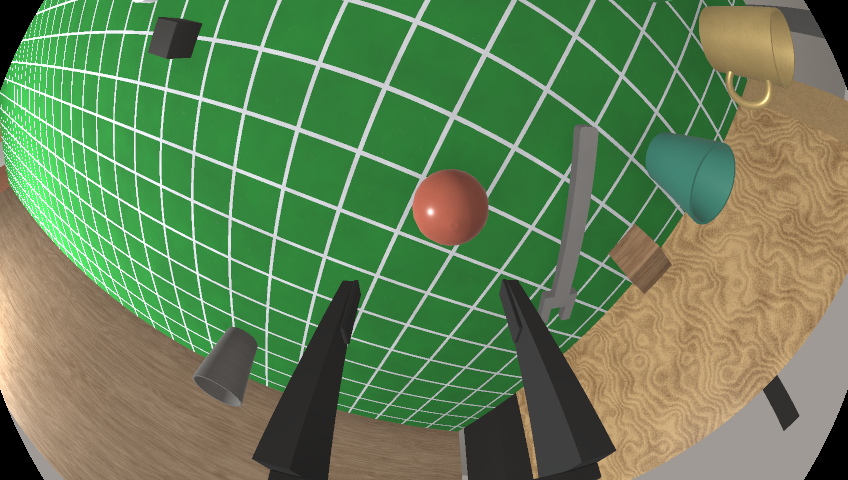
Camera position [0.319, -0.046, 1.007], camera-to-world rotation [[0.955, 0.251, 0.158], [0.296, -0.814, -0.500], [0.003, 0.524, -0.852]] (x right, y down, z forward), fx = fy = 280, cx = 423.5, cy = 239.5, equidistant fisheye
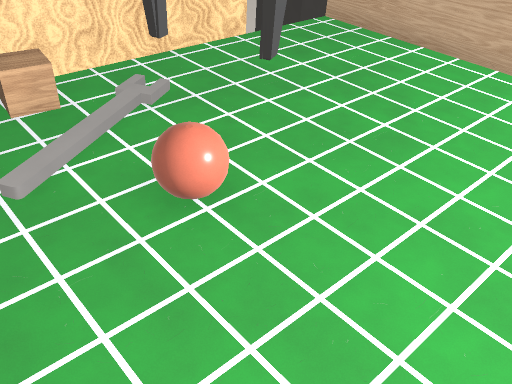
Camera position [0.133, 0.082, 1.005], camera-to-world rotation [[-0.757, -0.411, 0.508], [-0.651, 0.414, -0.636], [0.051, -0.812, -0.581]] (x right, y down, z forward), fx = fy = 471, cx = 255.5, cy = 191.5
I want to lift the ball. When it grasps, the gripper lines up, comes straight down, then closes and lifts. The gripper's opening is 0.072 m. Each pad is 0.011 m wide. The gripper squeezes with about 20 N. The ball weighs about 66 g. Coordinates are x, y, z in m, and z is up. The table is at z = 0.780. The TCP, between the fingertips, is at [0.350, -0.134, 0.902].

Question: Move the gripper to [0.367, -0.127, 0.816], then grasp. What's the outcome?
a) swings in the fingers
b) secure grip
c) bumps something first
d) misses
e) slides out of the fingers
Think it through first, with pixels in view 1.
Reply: Open fingertips: [404, 210] and [497, 210]
Their height above the table: 0.036 m
Way in: clear.
The fingers overlap it by 0.024 m from their tips.
Width at the pads: 0.057 m
Once gripped, the pads press on it about 10° from head-on.
Weight: about 66 g
Center of mass: [450, 207], 0.001 m horizontally from the middle of where it's gripped
The pads can hold that.
Answer: b

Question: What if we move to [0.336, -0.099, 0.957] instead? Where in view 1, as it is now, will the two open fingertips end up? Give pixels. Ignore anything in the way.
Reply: [296, 313] and [550, 312]

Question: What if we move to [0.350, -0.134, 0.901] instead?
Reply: [359, 287] and [499, 286]

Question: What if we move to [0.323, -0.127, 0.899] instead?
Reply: [312, 259] and [456, 260]

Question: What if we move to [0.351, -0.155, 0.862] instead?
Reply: [366, 270] and [474, 270]
